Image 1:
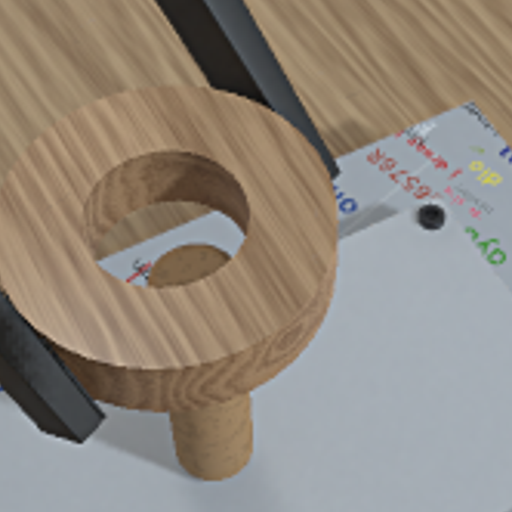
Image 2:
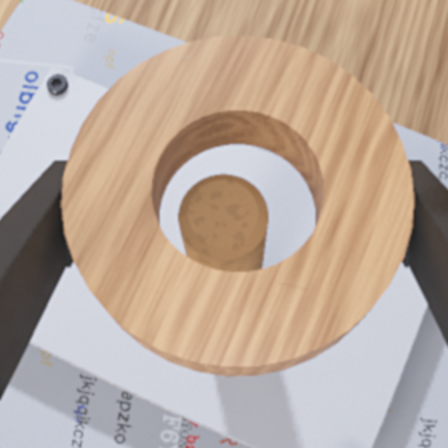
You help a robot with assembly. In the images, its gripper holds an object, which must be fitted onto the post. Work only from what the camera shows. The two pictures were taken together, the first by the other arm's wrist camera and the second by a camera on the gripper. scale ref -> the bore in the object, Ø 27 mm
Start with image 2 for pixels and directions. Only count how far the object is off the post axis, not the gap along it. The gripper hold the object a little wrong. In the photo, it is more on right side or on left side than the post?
Right side
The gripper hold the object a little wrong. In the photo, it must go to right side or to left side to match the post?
Left side
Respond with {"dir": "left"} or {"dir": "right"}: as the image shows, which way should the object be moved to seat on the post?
{"dir": "left"}
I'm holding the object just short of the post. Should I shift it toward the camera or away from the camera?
I should shift it away from the camera.
